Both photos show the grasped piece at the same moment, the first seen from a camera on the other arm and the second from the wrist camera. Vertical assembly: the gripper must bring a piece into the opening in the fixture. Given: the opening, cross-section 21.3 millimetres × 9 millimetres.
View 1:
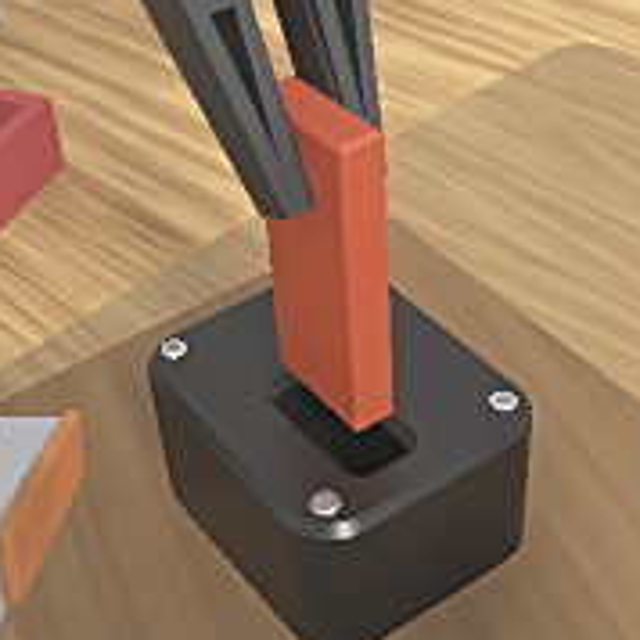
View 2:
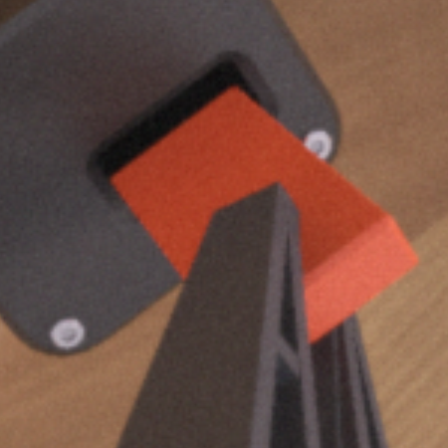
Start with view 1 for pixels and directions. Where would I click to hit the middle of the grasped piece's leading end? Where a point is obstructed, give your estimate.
(335, 388)
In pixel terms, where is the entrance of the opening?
(338, 414)
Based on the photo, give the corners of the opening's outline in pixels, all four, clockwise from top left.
(270, 388), (321, 362), (411, 442), (357, 472)
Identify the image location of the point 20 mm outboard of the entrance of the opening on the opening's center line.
(331, 304)
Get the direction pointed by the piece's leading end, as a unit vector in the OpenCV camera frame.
[0.04, 0.72, 0.70]
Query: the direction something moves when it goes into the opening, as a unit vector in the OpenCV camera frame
[0.04, 0.72, 0.70]
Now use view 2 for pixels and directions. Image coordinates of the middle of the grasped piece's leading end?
(184, 150)
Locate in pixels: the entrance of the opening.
(184, 138)
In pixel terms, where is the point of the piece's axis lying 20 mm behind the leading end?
(238, 207)
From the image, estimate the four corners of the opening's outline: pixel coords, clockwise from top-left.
(94, 163), (234, 58), (271, 113), (135, 216)
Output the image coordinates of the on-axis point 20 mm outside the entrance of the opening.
(237, 192)
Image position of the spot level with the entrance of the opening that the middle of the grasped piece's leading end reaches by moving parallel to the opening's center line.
(175, 140)
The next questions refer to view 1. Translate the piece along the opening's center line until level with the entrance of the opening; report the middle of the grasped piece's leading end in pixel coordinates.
(337, 409)
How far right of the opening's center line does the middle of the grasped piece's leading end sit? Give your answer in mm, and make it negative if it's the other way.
0
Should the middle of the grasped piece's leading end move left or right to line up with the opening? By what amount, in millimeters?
0 mm
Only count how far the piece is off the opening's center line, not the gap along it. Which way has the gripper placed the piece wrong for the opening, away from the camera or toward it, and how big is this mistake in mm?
Away from the camera, 1 mm.
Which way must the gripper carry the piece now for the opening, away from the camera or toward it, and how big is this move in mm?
Toward the camera, 1 mm.
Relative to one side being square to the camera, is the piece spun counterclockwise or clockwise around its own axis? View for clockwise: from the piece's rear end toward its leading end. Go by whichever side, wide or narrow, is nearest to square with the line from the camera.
Counterclockwise
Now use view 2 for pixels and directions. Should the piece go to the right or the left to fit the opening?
It should go to the right.
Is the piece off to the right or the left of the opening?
It's off to the left.
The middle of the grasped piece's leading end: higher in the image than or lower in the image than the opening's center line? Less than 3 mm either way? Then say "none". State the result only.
none
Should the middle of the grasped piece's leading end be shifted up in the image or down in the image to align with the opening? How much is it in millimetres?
0 mm
